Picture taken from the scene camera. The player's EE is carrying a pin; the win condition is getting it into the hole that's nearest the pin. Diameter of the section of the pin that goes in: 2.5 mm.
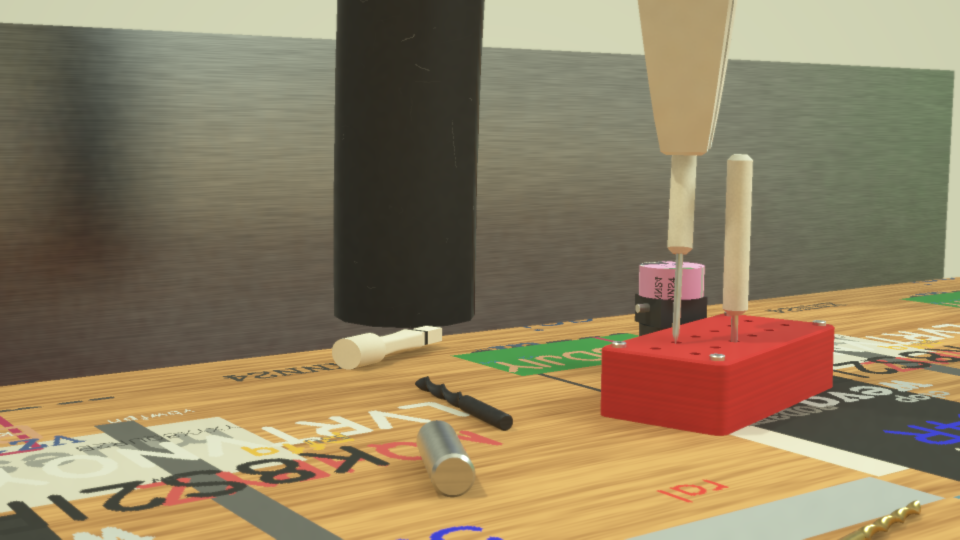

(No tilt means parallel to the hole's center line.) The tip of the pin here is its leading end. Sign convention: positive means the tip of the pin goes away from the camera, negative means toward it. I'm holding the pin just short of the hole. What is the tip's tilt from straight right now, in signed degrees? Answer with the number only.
-14.0
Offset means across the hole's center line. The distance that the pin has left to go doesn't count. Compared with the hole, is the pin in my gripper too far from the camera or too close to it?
It's too close to the camera.
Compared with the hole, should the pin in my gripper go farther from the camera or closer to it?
It should go farther from the camera.
